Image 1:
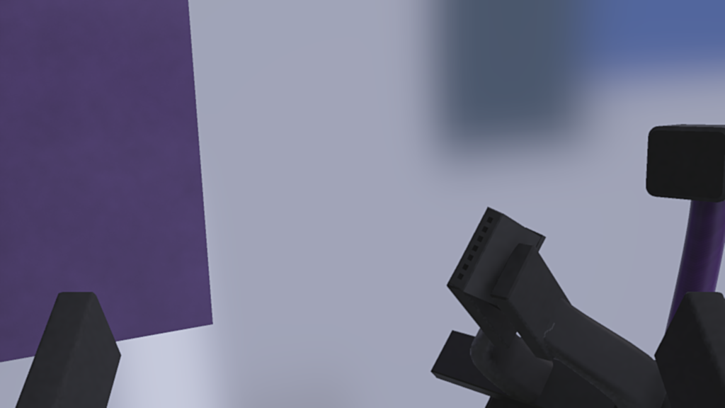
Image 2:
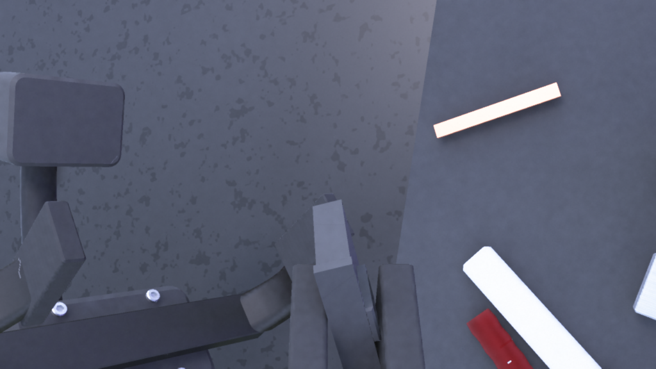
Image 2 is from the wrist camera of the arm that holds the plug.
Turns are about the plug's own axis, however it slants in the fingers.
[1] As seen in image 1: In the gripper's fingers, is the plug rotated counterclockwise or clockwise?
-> clockwise
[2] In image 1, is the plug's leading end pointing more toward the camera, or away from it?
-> toward
